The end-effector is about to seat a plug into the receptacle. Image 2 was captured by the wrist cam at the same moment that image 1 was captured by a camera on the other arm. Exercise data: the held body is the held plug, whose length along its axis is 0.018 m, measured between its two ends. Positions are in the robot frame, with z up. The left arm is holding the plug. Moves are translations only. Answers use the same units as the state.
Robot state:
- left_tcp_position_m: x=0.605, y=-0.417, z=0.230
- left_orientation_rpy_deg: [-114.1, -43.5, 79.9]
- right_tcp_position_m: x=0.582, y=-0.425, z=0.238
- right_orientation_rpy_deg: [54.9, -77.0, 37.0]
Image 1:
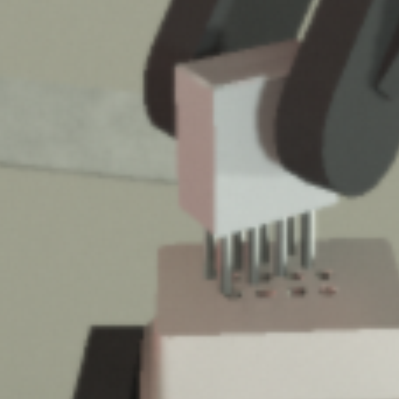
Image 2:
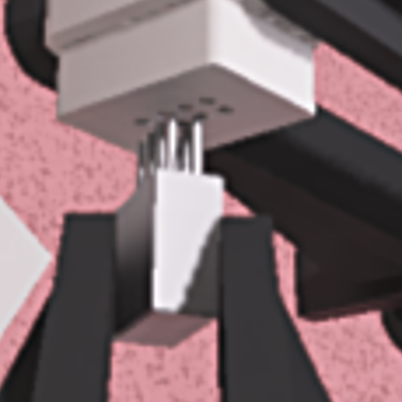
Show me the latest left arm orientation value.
[-114.1, -43.5, 79.9]
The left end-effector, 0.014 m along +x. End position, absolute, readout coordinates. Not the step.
x=0.619, y=-0.417, z=0.230
